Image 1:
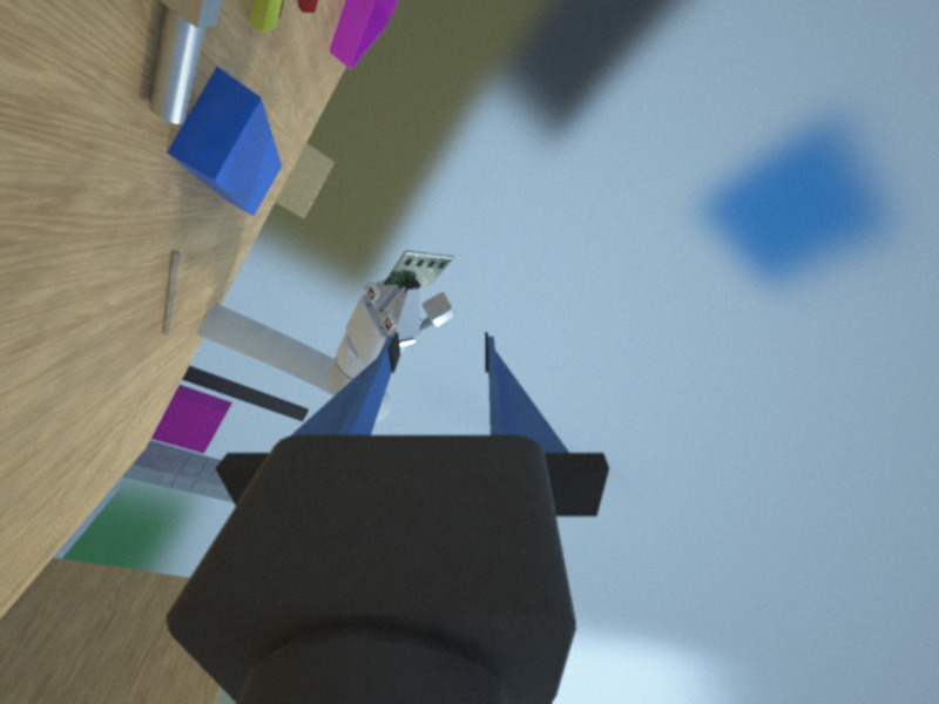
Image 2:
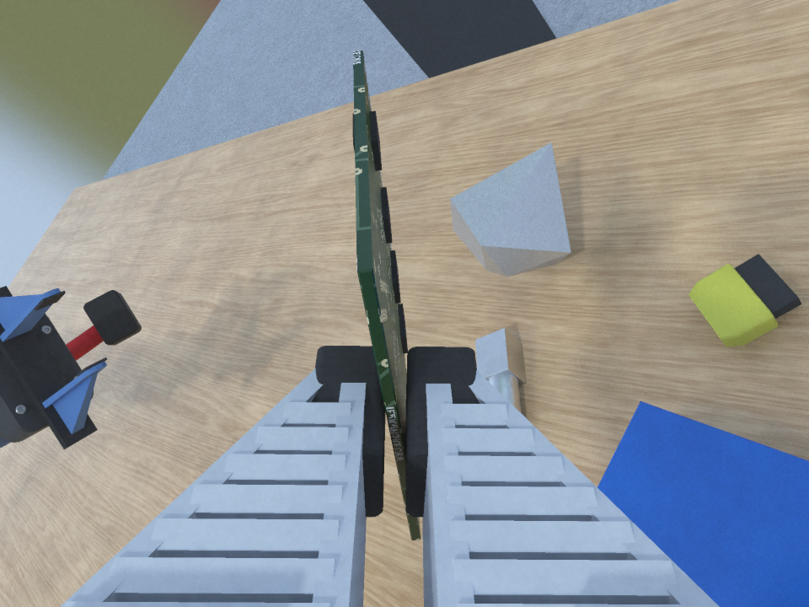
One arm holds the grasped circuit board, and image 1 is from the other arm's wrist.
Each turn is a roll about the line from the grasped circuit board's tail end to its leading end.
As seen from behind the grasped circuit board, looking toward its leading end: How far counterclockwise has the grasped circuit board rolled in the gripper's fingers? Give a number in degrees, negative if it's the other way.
7
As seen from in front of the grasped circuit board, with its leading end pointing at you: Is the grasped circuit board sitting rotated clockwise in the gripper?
yes
